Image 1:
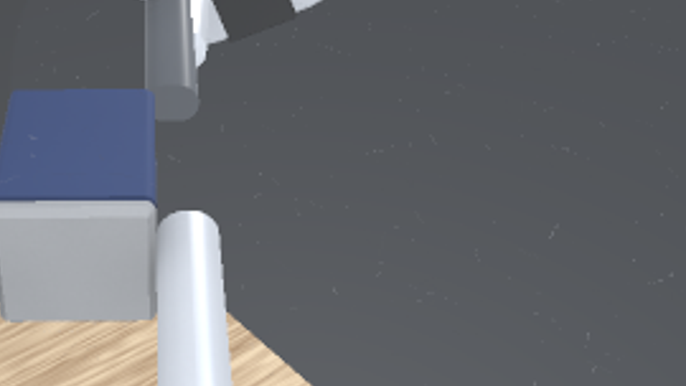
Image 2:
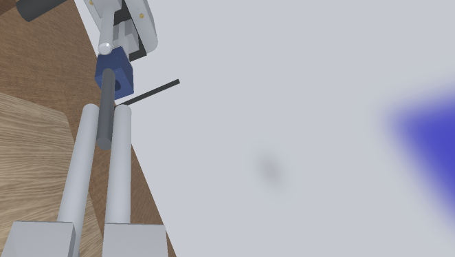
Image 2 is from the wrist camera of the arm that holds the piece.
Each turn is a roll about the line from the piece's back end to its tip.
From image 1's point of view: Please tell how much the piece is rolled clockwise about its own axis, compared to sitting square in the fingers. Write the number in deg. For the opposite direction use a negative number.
+24

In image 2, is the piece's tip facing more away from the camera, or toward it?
away
